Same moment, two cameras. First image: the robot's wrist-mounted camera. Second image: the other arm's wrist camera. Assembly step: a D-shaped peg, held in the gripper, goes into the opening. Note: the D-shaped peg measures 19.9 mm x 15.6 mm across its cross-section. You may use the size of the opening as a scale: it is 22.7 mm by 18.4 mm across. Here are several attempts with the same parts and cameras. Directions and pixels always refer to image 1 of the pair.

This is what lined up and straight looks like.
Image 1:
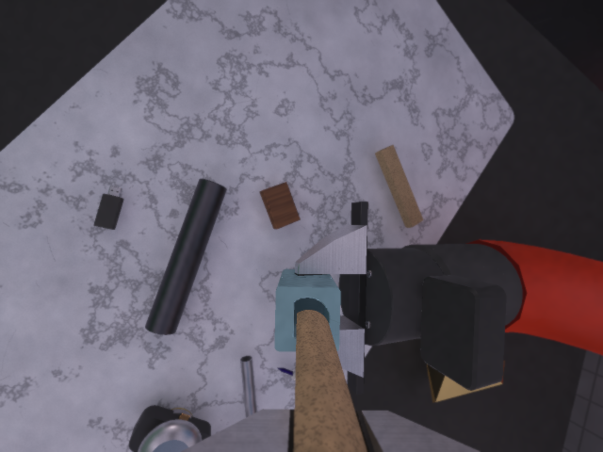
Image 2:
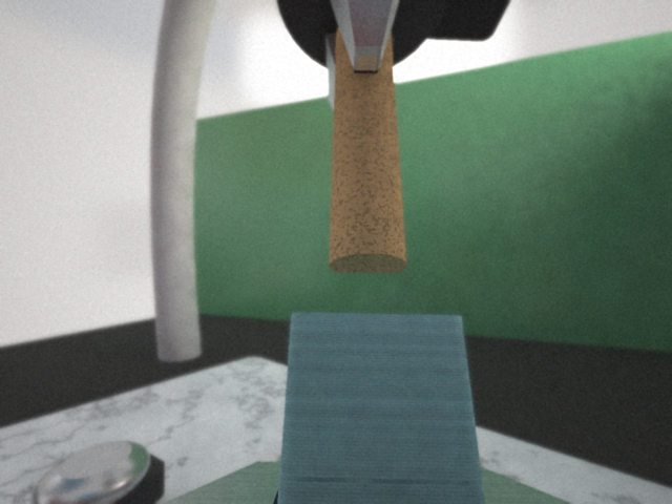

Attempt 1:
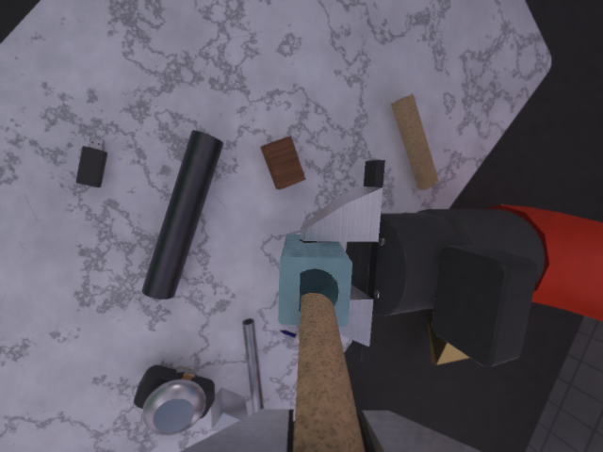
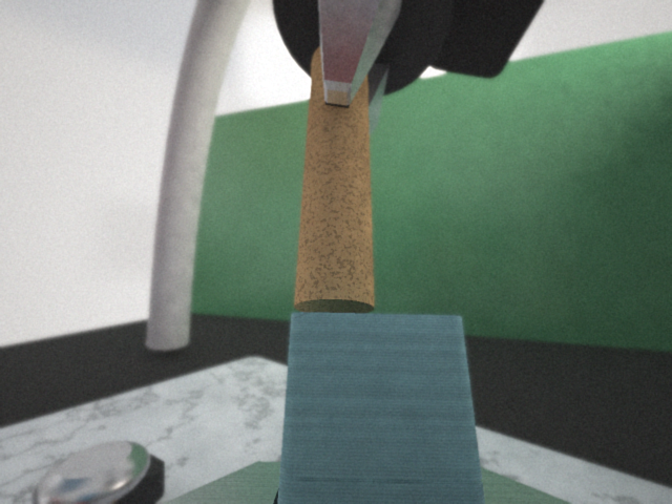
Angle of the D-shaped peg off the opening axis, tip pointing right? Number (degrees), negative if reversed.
1.5
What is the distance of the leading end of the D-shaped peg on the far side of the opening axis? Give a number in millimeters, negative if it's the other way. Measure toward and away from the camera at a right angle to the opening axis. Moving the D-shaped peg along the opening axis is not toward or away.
8.3
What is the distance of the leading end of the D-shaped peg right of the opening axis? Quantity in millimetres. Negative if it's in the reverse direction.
-1.7
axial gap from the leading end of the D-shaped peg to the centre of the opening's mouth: 3.9 mm

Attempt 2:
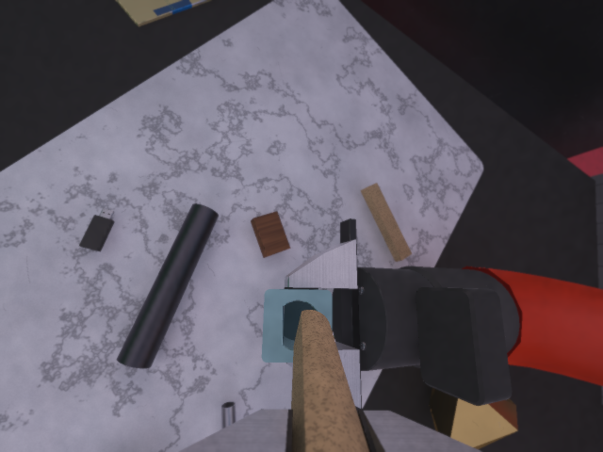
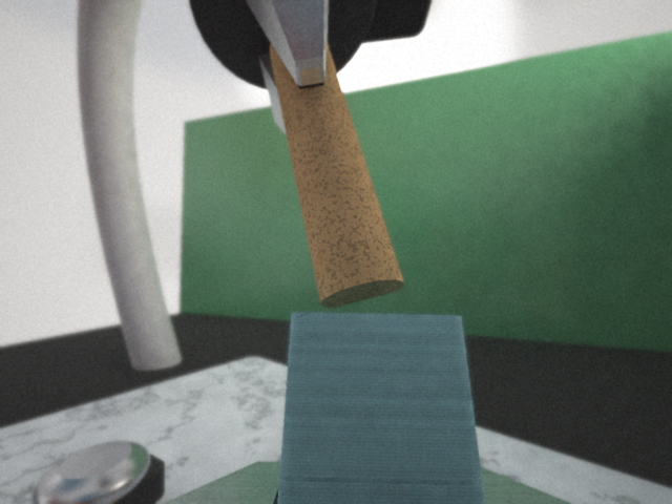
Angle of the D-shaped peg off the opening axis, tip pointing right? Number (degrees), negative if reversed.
1.9
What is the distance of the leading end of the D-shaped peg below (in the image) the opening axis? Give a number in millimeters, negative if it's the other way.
1.9
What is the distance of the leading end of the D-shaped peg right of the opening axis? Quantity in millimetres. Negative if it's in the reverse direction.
5.3
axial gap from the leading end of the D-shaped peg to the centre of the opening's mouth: 6.1 mm

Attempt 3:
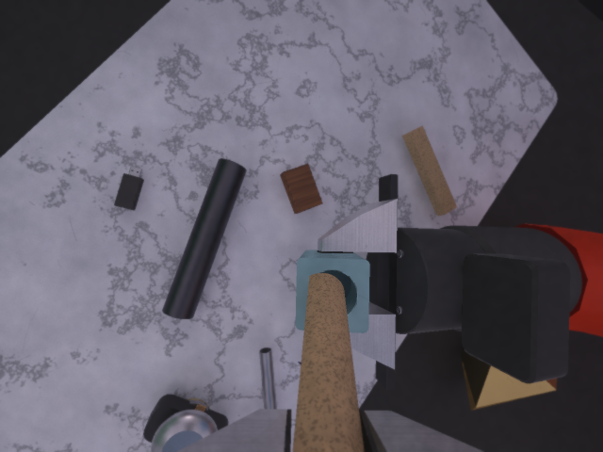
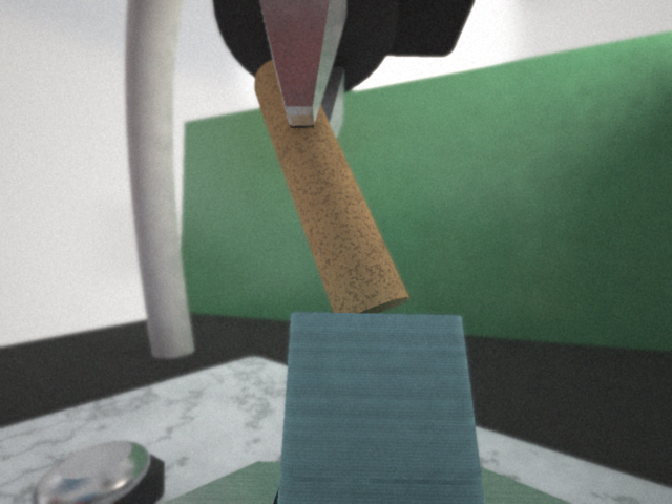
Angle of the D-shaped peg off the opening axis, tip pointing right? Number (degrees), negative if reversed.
0.8
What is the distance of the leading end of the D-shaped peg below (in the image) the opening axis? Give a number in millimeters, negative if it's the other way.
-2.1
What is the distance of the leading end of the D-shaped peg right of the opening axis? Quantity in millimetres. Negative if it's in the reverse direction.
-4.8
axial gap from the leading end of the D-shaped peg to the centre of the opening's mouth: 3.9 mm

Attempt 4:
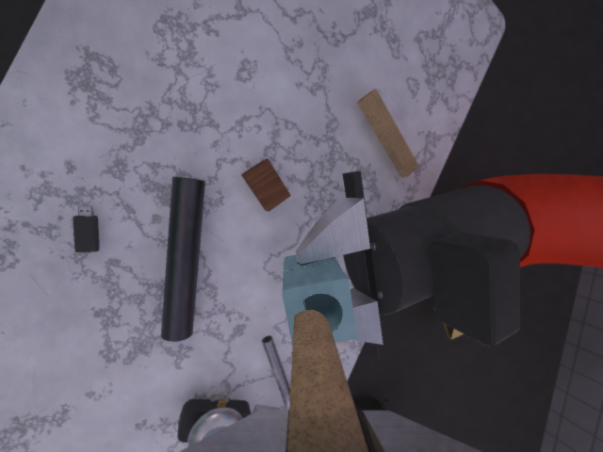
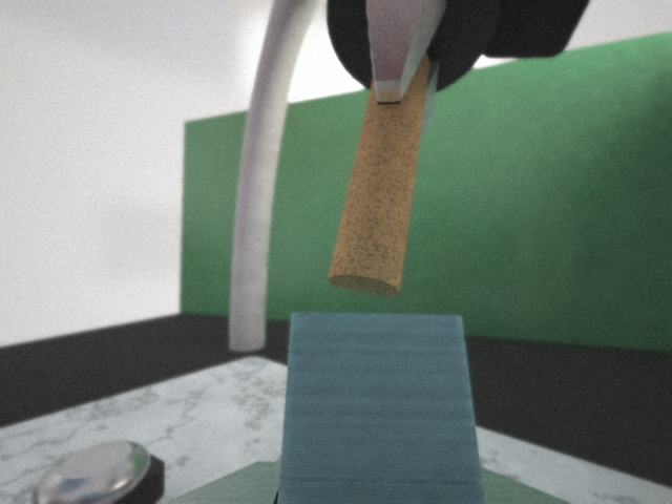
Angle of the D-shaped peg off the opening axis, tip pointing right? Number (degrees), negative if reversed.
0.3
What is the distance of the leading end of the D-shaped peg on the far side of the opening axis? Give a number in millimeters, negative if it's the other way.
0.7
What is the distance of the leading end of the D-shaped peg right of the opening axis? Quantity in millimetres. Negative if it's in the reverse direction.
-6.6
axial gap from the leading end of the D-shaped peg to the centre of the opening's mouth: 11.1 mm

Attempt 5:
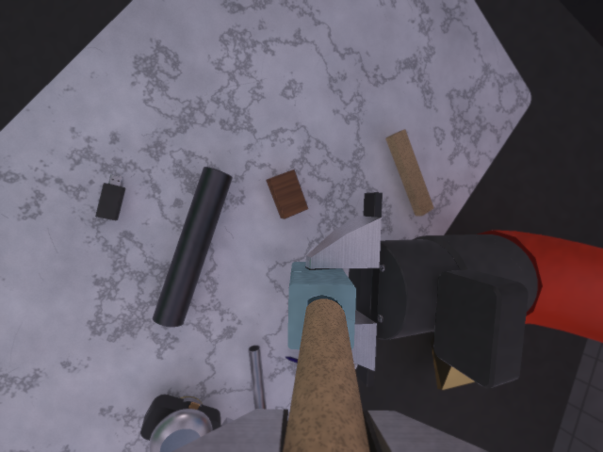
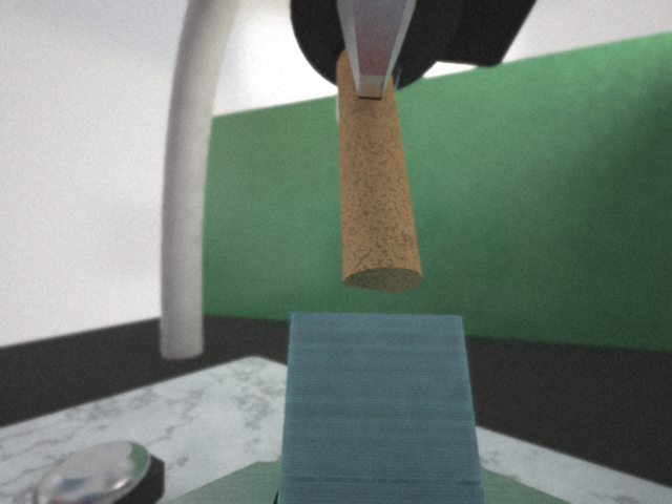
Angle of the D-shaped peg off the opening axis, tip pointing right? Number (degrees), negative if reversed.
5.5
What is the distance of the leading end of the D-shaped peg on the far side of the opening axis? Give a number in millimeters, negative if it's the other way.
-3.5
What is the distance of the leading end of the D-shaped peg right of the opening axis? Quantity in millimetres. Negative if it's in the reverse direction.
1.0
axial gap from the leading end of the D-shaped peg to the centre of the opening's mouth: 10.7 mm
